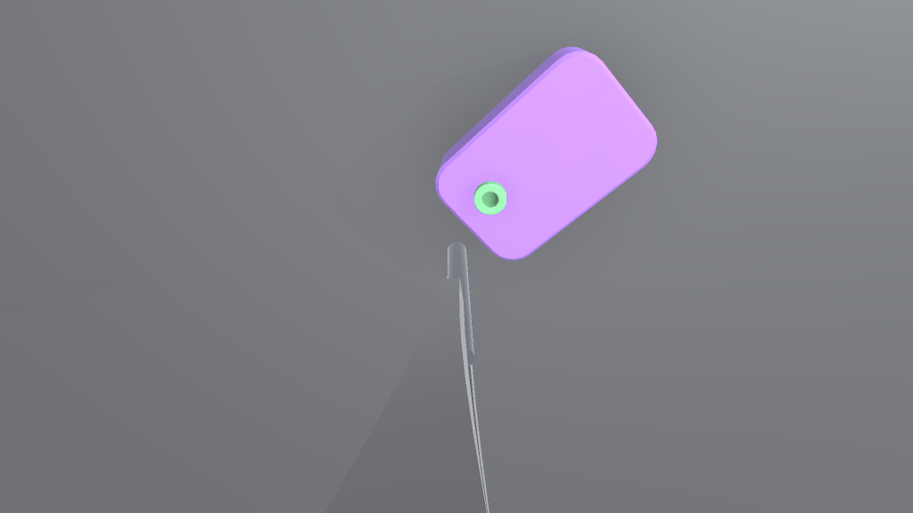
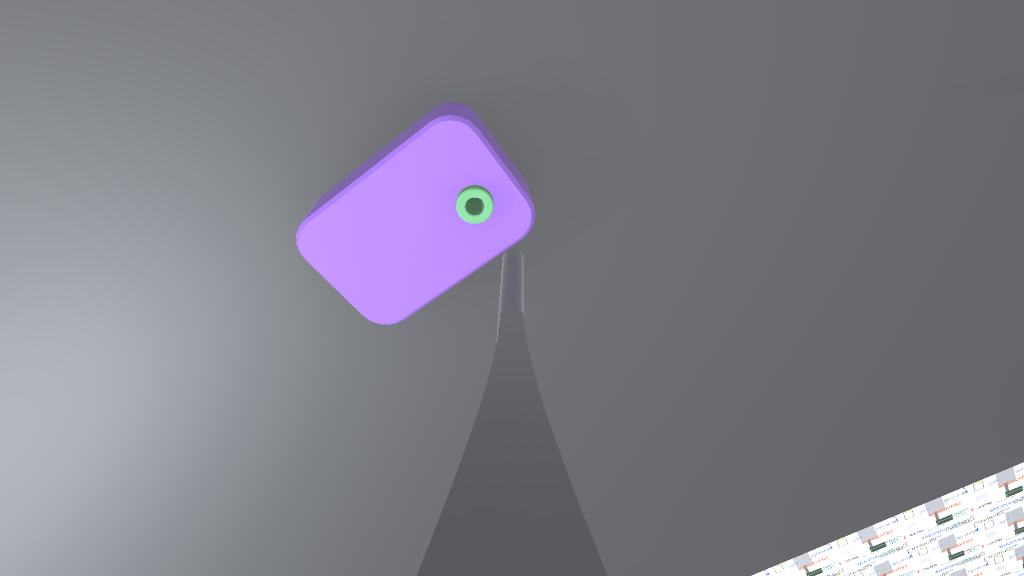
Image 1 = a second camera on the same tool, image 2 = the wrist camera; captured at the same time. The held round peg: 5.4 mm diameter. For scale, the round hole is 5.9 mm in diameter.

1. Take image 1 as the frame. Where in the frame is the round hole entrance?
[490, 200]

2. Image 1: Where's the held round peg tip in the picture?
[456, 250]

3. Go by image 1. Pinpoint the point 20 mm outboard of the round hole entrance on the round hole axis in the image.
[489, 221]

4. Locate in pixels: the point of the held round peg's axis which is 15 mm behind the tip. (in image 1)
[457, 271]

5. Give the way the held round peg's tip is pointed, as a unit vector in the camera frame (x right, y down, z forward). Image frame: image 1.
[-0.01, -0.39, 0.92]

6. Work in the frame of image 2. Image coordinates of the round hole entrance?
[475, 206]

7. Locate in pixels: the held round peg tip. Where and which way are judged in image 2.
[513, 258]

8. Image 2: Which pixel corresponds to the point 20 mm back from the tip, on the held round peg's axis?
[511, 300]

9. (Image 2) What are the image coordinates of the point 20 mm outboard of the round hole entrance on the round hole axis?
[476, 231]

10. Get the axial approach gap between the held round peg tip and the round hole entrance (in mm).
39.3 mm

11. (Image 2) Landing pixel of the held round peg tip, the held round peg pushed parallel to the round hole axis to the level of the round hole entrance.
[504, 204]

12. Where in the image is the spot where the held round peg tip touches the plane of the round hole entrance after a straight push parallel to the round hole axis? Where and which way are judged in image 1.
[464, 203]

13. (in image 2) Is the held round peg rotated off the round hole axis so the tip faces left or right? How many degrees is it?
Right, 5.4°

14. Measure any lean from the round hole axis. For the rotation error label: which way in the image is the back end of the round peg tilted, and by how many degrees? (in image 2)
Left, 5.4°

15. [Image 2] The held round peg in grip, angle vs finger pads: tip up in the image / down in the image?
Up

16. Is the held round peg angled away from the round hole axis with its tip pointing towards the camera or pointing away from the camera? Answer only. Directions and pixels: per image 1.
Away

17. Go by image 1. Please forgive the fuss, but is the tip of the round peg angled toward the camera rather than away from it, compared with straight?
No
